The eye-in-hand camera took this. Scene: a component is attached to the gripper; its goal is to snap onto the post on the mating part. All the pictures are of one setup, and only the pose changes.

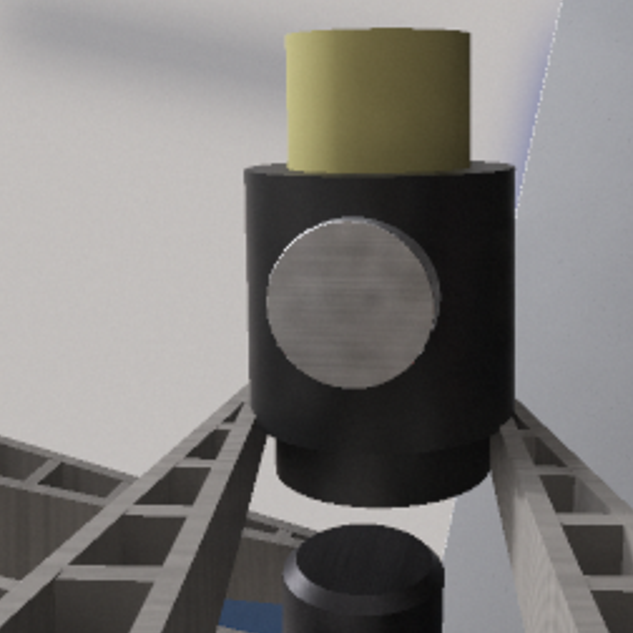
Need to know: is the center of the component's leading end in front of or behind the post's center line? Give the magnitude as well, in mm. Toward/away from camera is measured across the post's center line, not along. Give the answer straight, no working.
Behind, 9 mm
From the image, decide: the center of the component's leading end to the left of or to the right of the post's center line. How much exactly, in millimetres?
Right, 3 mm
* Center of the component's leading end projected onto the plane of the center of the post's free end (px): (381, 529)
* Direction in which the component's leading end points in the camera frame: [0.01, 0.99, 0.11]
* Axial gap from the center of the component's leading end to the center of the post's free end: 12 mm

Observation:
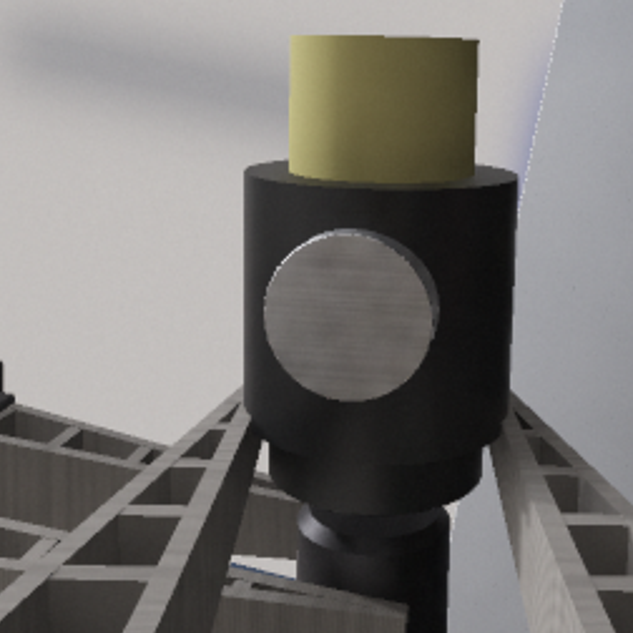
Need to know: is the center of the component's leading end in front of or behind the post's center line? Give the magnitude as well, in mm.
0 mm
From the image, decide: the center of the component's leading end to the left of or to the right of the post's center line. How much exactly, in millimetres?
0 mm
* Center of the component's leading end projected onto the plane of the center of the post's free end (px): (374, 506)
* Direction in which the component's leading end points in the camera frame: [-0.02, 0.99, 0.15]
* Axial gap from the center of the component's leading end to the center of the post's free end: 7 mm

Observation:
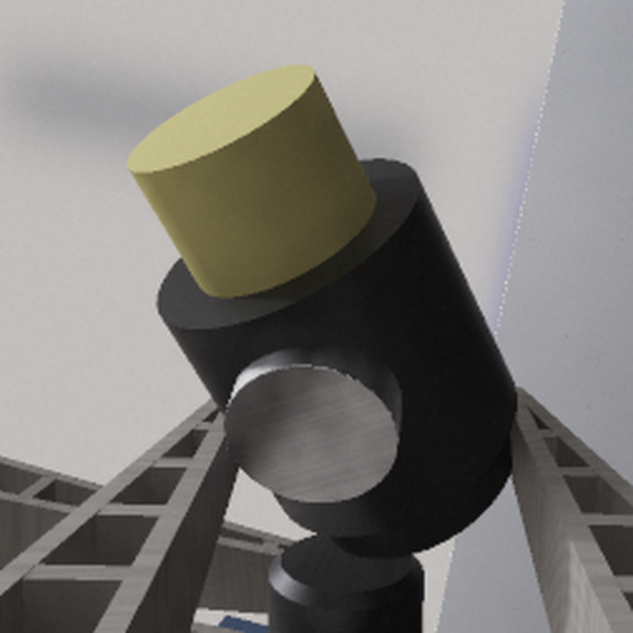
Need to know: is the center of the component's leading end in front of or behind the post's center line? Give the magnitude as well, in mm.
Behind, 6 mm
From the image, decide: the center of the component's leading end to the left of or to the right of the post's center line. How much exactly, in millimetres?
Right, 11 mm
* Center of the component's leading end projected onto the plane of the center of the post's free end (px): (415, 545)
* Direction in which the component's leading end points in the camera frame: [0.41, 0.82, 0.40]
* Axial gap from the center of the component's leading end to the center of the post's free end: 12 mm
